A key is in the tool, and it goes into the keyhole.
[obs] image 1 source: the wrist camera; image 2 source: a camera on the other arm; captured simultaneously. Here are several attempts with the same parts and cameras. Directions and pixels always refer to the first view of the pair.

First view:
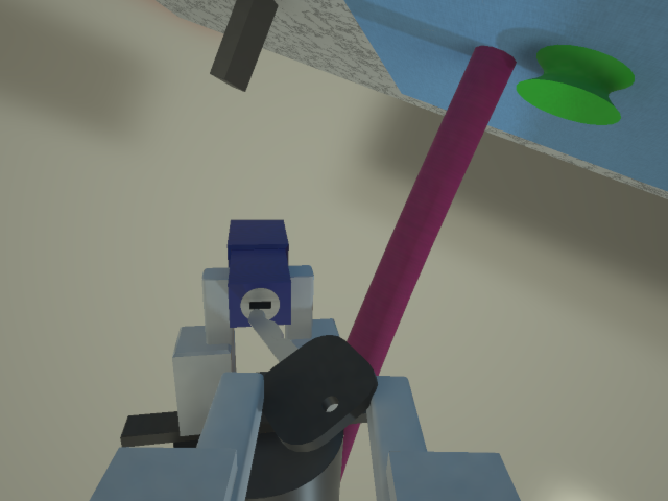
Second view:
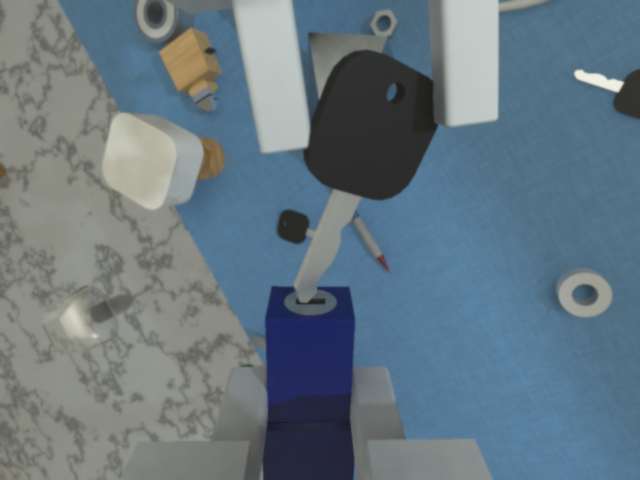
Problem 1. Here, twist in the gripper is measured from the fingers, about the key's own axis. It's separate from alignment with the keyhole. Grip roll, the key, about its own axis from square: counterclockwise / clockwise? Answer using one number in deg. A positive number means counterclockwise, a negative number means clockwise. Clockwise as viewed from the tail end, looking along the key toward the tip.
25
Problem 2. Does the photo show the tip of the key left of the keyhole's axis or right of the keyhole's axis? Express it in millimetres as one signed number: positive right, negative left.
-2.0
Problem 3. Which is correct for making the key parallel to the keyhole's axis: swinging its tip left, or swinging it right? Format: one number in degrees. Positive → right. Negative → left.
21
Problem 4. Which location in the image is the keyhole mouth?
(260, 305)
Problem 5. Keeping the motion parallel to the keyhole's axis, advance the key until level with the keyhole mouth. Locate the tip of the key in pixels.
(254, 310)
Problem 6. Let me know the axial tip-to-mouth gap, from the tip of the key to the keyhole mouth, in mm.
1.4

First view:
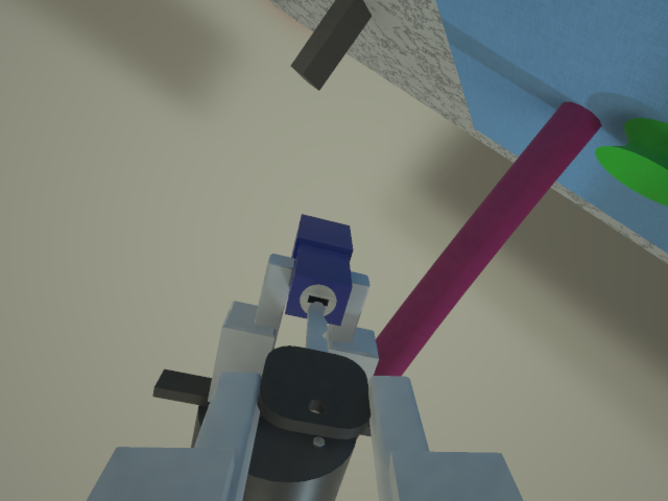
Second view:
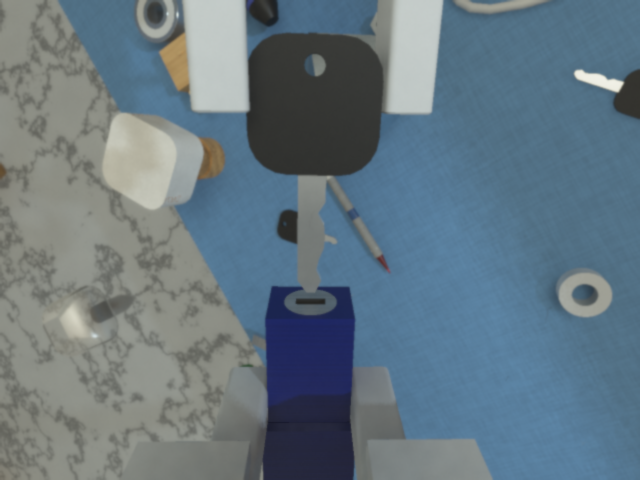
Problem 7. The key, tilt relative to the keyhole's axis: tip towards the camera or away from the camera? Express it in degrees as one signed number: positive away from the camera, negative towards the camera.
0
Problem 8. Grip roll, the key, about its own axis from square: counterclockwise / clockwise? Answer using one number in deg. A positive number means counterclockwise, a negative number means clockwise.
-12
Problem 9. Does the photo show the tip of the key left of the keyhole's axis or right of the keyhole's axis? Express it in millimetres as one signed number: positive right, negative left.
0.0
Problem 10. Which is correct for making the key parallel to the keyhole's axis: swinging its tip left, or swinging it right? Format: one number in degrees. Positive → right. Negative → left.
0
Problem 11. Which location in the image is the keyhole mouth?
(318, 300)
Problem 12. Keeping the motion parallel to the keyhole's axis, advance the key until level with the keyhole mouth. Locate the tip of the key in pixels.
(318, 300)
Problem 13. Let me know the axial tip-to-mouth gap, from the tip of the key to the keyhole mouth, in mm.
2.8

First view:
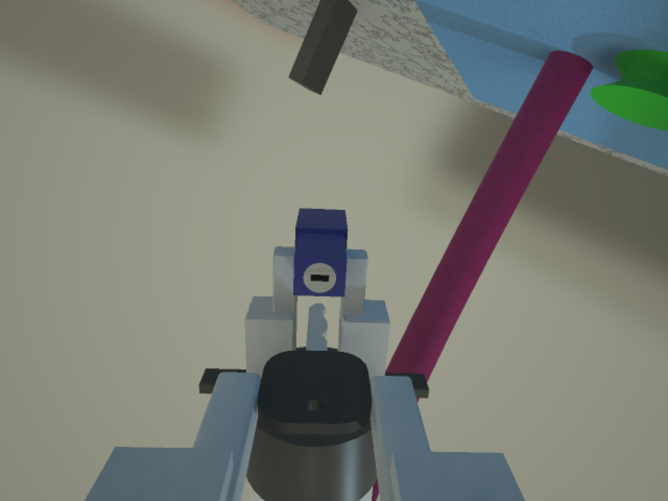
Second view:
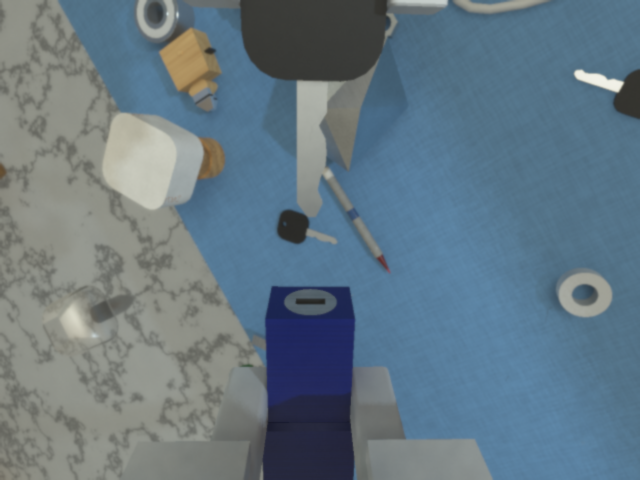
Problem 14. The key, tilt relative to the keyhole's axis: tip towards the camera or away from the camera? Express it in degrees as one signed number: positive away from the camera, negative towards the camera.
0
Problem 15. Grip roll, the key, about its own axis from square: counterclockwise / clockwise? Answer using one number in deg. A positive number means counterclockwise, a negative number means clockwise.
0
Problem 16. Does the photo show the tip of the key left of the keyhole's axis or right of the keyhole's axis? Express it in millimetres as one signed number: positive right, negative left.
0.0
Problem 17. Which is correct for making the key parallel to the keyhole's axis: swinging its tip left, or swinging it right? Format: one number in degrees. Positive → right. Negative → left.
0
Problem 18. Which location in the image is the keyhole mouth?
(319, 278)
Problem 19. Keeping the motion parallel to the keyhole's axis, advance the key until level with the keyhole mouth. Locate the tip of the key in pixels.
(319, 278)
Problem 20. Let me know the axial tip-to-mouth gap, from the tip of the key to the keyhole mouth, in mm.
20.8

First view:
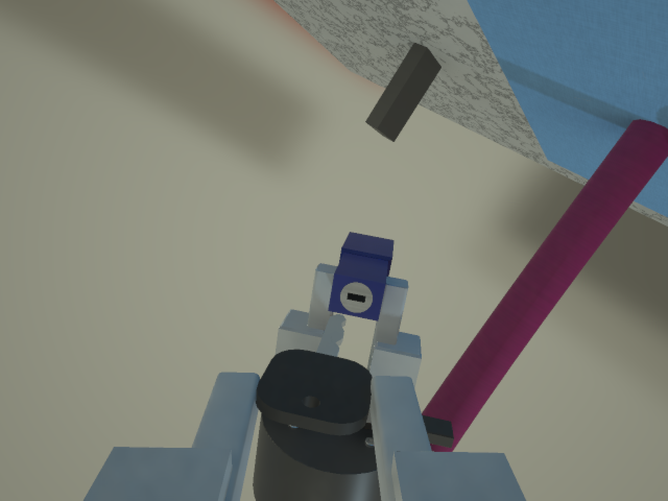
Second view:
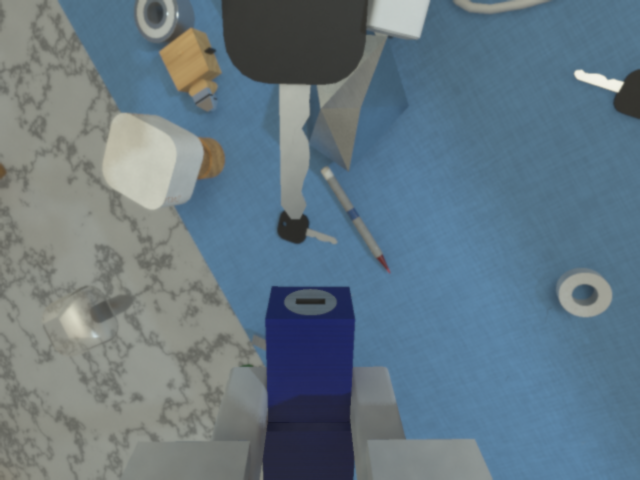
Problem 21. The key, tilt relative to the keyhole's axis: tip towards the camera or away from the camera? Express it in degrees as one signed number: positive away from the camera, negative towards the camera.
0
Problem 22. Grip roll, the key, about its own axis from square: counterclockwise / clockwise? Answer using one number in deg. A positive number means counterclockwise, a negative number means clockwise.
-6
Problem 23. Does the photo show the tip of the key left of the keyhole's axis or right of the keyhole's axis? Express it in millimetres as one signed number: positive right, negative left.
-3.4
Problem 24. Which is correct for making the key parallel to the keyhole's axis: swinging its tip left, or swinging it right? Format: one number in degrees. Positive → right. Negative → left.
0
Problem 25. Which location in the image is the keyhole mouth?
(356, 297)
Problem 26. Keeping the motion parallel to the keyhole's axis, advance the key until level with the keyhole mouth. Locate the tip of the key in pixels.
(347, 294)
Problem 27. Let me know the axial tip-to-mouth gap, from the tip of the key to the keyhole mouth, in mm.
20.1
